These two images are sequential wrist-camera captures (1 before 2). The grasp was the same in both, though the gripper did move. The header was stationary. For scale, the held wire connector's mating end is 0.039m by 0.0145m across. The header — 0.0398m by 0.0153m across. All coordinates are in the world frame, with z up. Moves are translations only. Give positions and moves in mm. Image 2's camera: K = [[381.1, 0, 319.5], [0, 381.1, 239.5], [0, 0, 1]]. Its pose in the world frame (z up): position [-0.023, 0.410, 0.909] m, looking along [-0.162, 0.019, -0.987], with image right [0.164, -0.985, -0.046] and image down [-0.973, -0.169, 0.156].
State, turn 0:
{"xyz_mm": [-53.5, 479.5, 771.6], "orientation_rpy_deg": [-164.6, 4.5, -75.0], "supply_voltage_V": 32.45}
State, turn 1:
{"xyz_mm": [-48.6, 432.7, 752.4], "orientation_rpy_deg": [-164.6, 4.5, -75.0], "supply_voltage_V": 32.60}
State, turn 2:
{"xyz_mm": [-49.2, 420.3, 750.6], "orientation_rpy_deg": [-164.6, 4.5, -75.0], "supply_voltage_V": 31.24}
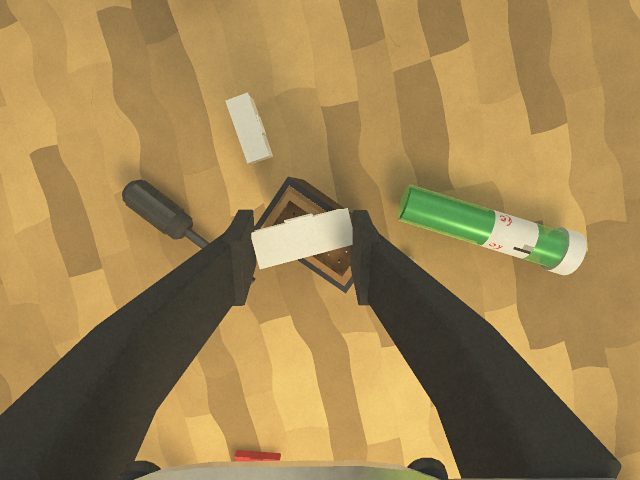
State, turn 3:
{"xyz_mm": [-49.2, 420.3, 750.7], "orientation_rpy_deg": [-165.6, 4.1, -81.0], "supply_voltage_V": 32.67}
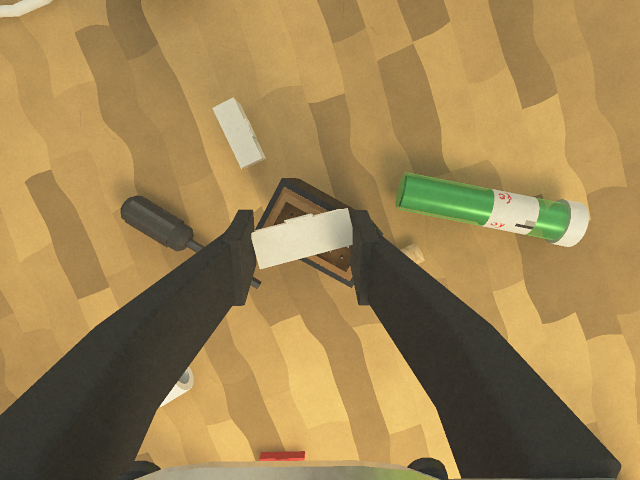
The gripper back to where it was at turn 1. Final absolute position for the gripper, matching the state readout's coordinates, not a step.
[-48.6, 432.7, 752.4]
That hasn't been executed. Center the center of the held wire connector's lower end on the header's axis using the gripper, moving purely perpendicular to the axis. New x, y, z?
[-49.5, 413.5, 750.7]
